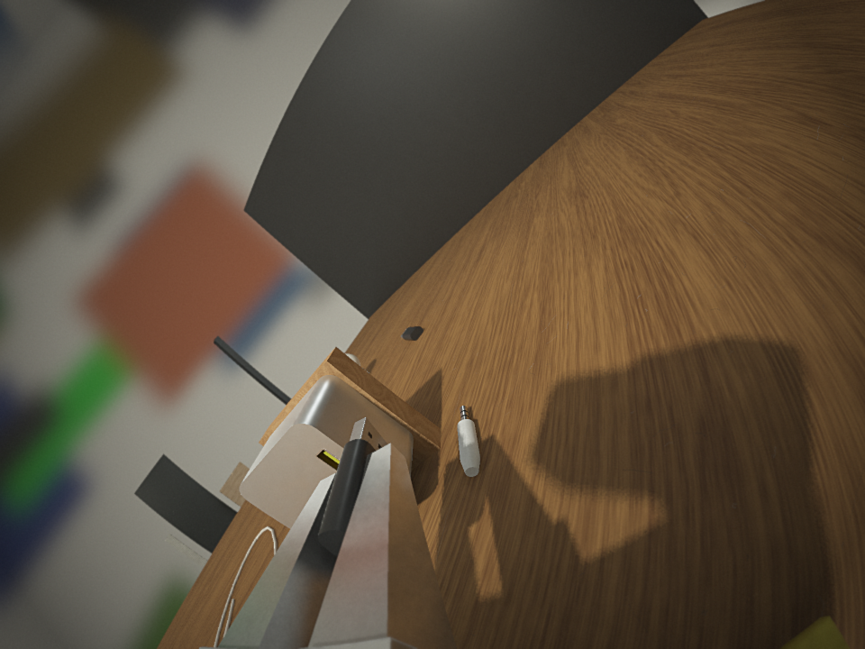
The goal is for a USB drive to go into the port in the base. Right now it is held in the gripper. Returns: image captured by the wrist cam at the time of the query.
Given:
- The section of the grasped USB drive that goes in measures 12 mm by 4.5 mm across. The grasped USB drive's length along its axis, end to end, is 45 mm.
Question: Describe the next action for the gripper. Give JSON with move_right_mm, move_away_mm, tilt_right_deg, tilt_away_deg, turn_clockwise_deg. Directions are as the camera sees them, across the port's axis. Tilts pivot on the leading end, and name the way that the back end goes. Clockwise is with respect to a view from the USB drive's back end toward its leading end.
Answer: {"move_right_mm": -9.1, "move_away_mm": 20.4, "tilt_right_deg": -1, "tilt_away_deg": 2, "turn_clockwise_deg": -17}
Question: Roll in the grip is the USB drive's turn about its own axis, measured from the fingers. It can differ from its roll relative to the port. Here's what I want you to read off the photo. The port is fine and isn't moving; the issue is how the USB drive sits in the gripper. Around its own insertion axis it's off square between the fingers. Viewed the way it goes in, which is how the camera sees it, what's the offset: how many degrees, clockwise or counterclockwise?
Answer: 5 degrees clockwise
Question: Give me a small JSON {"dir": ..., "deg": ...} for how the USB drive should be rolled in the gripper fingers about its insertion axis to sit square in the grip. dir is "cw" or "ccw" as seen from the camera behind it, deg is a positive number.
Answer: {"dir": "ccw", "deg": 5}
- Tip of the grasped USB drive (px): [371, 433]
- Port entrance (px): [333, 462]
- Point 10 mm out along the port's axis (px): [326, 482]
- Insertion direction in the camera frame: [0.03, -0.33, 0.94]
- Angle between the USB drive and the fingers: 0 degrees
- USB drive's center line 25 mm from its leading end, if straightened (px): [357, 490]
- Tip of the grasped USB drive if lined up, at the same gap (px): [331, 467]
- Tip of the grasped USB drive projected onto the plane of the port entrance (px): [372, 428]
